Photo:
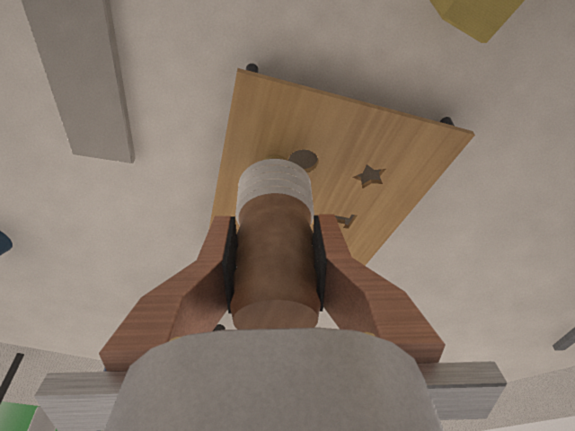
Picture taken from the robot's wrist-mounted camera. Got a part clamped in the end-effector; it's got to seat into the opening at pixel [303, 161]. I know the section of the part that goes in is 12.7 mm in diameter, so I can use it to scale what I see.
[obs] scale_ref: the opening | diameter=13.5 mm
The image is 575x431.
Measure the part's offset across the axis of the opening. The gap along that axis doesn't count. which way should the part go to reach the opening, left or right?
right
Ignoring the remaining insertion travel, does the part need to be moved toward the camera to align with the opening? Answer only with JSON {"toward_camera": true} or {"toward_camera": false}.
{"toward_camera": true}
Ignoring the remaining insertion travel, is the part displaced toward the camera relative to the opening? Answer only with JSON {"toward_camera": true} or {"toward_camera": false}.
{"toward_camera": false}
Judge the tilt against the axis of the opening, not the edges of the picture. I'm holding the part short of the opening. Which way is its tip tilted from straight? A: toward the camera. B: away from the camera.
B
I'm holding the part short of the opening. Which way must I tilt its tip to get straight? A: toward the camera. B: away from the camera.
A
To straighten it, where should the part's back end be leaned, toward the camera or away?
It should be leaned away from the camera.
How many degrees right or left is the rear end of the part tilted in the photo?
2° right.
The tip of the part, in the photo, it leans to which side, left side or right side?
left
